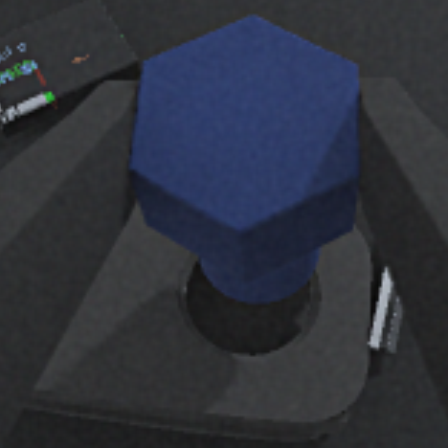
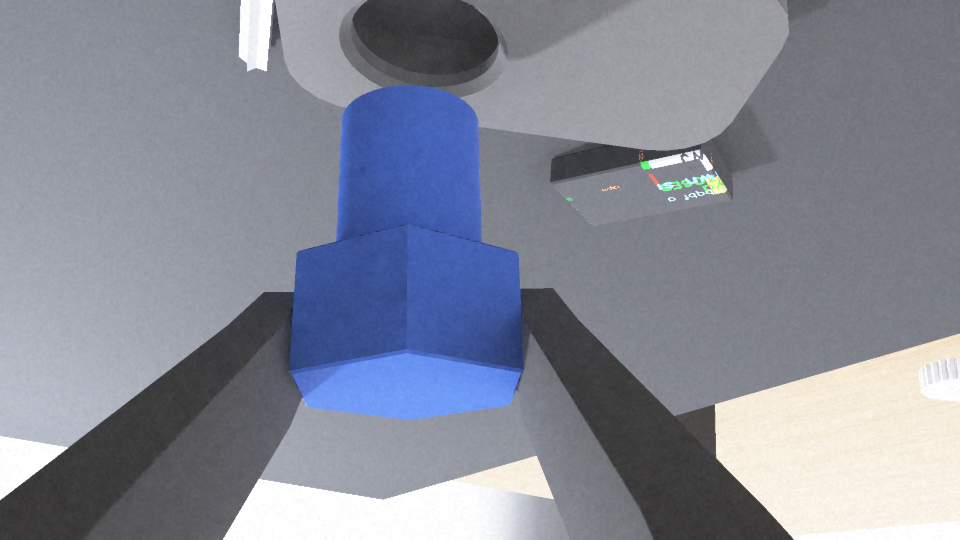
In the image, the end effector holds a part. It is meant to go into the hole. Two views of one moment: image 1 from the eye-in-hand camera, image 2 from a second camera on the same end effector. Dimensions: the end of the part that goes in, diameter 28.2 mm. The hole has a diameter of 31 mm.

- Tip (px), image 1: (258, 246)
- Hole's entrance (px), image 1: (249, 292)
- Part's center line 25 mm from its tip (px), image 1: (253, 196)
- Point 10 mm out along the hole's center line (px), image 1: (252, 277)
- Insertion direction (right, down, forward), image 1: [-0.13, 0.58, 0.80]
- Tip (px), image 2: (410, 125)
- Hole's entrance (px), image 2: (423, 49)
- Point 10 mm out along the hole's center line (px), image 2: (417, 89)
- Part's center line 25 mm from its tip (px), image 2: (409, 234)
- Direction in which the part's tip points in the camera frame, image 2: [-0.03, -0.92, 0.39]
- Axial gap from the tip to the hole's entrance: 15.1 mm
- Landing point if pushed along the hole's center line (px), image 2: (419, 66)
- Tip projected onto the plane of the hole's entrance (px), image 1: (254, 270)
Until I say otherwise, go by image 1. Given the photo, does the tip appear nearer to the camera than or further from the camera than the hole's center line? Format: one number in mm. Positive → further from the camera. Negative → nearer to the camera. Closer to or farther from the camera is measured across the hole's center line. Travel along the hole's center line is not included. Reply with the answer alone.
5.9
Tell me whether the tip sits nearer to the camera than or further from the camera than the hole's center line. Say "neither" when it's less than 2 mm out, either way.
Further
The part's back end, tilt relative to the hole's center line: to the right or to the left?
Left
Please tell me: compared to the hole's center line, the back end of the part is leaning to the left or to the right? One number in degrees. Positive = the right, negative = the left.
-7
